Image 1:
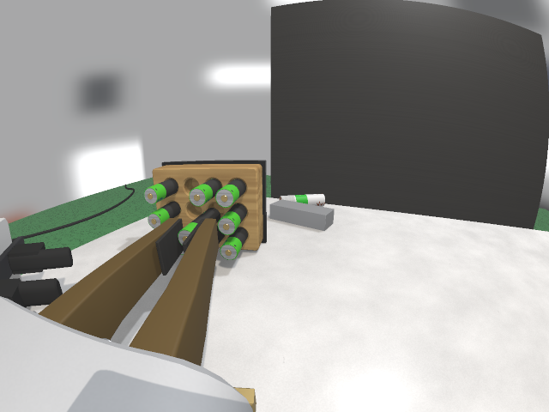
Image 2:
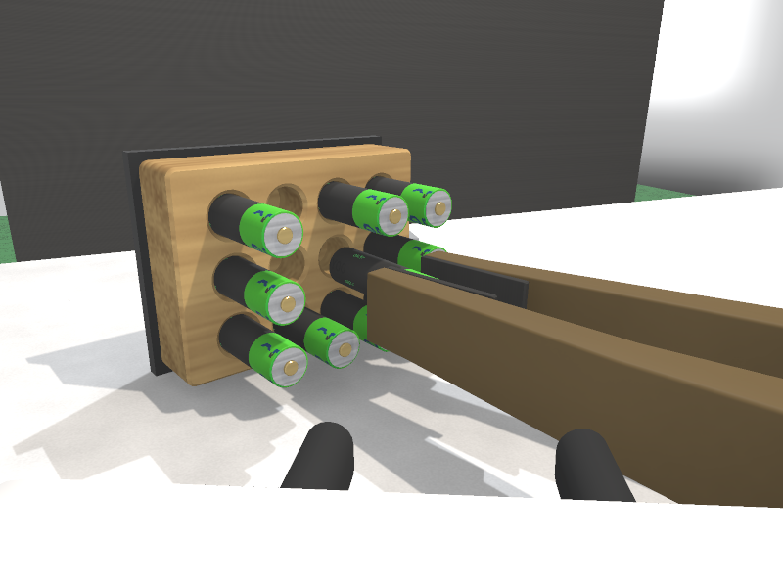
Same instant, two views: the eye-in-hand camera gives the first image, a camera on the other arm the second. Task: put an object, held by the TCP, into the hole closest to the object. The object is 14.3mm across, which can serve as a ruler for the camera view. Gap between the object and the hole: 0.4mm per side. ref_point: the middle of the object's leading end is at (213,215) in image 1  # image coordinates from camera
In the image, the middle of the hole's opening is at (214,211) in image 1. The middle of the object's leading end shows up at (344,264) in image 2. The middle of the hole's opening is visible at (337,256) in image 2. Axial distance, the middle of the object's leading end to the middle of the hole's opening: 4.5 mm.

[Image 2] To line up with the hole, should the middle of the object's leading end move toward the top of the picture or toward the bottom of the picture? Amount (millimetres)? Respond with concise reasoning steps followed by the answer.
Tip at (344,264), hole at (337,256)
Gap along the axis ≈ 4.5 mm
Pushed straight in, it lands at (337,262)
Its miss has a component of 5.3 px toward the bottom of the picture
Scale that way ≈ 2.57 px/mm
Offset = 5.3 / 2.57 = 2.1 mm
Answer: Up, 2.1 mm
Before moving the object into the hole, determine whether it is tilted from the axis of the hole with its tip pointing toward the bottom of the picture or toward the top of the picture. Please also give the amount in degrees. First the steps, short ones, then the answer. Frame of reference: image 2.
Tip at (344,264)
10 mm back along its center line: (359,271)
If it were straight, that would be at (360,270)
The difference has a component of 0.3 px toward the bottom of the picture
At about 2.68 px/mm, that's 0.3 / 2.68 = 0.1 mm
Its back end leans asin(0.1 / 10) = 1° that way, so its tip points toward the top of the picture
Answer: Up, 1 deg
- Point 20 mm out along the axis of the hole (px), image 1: (206,219)
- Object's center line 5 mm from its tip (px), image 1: (211,217)
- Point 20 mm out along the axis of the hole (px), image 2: (369,268)
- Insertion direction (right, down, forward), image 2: [-0.65, -0.26, 0.71]
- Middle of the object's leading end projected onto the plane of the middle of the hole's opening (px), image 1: (215,213)
